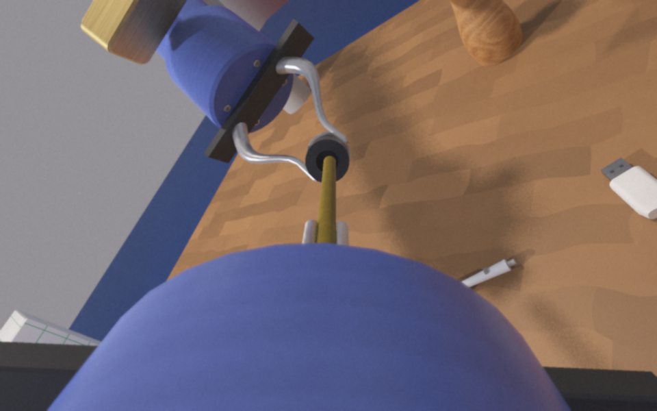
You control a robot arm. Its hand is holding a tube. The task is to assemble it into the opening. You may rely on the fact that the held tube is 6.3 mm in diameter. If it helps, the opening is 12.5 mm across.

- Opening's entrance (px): (327, 161)
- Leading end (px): (329, 161)
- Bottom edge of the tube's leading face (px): (329, 167)
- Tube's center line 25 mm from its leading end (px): (329, 176)
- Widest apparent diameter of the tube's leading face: 12 px
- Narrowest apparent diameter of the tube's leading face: 12 px
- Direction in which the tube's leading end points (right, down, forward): [0.02, -0.37, 0.93]

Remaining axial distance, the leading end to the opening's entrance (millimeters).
Unclear when looking along the axis: probably 7 to 30 mm. A look from the side would help.
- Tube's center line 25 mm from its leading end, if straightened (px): (328, 169)
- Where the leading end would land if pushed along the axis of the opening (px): (330, 158)

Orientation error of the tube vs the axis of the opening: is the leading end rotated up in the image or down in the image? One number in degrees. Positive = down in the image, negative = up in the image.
-7.0

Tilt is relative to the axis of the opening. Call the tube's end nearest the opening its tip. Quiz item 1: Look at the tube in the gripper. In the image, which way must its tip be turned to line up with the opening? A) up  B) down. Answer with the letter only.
B

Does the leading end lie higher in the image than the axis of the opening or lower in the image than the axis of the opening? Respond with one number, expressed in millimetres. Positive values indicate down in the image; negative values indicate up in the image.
-1.5

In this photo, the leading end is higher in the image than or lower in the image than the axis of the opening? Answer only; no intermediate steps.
Higher

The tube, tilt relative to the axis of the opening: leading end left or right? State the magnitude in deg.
0.5° left

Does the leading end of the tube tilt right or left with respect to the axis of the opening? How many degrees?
0.5° left
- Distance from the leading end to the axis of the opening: 2.2 mm
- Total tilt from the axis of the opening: 7.0°
